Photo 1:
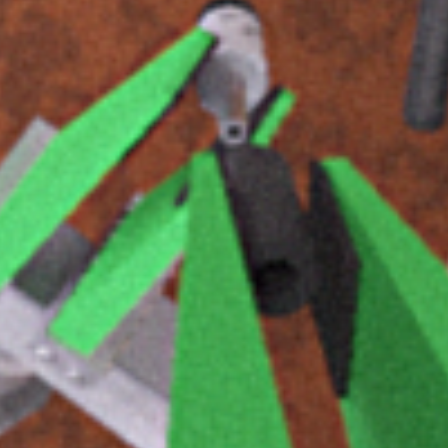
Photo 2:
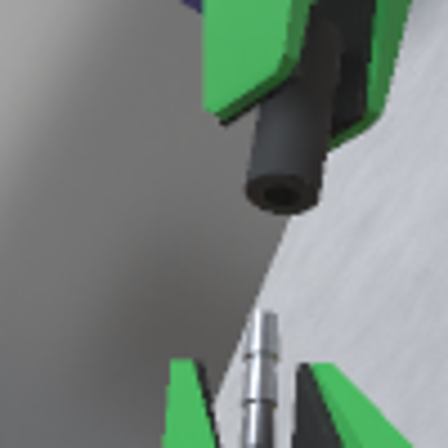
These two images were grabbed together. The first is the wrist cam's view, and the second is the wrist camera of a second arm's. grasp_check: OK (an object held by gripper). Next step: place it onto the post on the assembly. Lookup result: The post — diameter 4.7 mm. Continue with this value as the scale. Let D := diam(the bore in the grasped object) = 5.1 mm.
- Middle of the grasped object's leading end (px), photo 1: (253, 178)
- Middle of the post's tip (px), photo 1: (233, 132)
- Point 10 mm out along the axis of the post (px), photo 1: (234, 154)
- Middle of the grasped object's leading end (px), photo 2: (281, 196)
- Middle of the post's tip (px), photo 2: (263, 316)
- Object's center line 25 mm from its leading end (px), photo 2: (305, 49)
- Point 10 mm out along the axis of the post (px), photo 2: (266, 249)
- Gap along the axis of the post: 19.4 mm
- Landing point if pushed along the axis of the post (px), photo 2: (276, 323)
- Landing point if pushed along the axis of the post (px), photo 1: (249, 132)
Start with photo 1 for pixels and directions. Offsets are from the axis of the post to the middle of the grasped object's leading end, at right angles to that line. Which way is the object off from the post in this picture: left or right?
right
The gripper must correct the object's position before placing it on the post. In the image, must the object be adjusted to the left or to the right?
To the left
